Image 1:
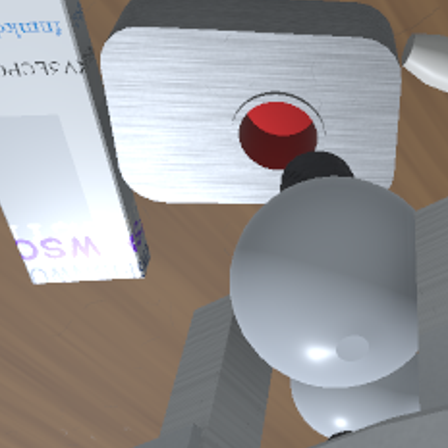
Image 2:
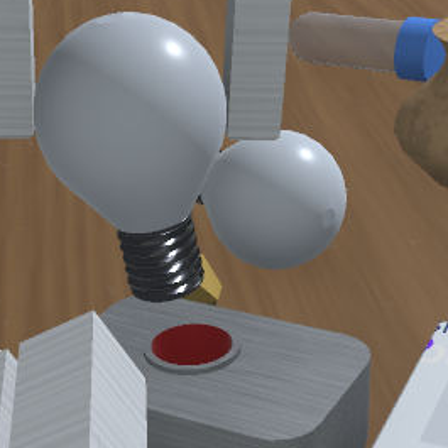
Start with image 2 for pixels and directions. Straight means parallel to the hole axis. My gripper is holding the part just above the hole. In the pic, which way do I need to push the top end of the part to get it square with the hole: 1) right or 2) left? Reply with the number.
1
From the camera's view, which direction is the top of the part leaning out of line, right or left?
Left
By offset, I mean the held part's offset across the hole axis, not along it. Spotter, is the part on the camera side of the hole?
No
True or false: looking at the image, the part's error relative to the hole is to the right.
False
